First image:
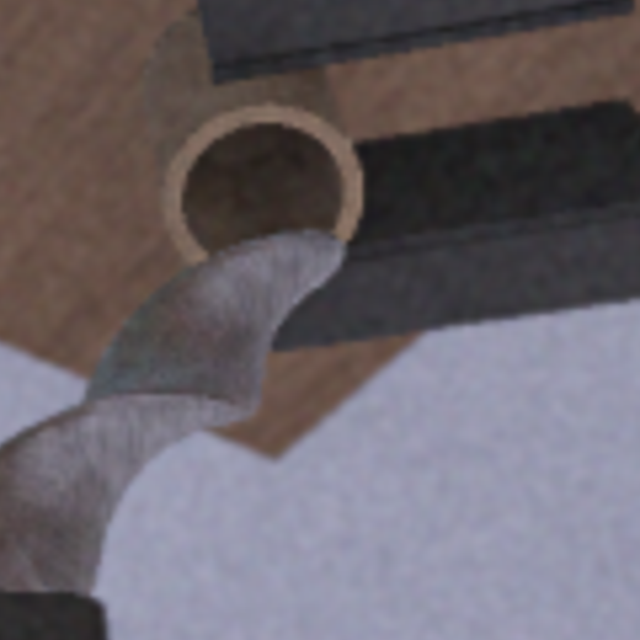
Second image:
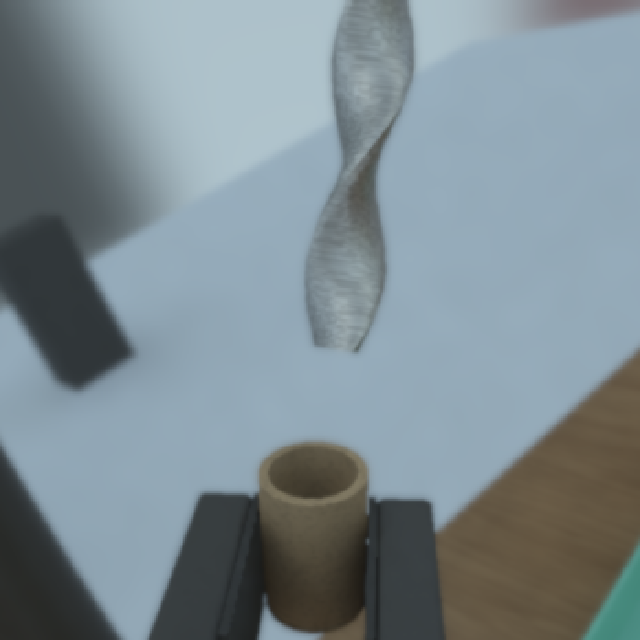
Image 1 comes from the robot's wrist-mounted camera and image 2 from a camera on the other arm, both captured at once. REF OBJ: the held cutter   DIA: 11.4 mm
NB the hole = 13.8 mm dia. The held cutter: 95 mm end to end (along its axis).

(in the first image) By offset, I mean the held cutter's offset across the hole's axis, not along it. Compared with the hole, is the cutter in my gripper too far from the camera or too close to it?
It's too close to the camera.

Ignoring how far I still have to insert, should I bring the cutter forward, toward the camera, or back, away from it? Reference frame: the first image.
I should bring it back.

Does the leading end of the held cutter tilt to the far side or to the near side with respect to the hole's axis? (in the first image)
Far side

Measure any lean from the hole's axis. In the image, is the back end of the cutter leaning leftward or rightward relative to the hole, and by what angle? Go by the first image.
Leftward, 26°

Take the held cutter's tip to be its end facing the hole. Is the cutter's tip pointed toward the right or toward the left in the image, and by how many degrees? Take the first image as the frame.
Toward the right, 26°
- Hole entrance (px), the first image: [262, 197]
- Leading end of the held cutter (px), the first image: [283, 269]
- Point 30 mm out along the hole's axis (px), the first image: [306, 363]
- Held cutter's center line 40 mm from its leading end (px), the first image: [61, 501]
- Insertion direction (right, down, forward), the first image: [0.04, -0.45, 0.89]
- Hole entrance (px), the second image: [313, 471]
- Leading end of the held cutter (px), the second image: [335, 349]
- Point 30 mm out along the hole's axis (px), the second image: [309, 289]
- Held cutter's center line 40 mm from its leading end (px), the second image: [374, 52]
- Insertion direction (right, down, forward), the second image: [-0.01, 0.83, 0.55]
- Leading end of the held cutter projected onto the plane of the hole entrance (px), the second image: [336, 471]
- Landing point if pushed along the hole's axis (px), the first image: [254, 160]

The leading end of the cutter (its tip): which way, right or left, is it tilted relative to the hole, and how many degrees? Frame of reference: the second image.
Left, 8°
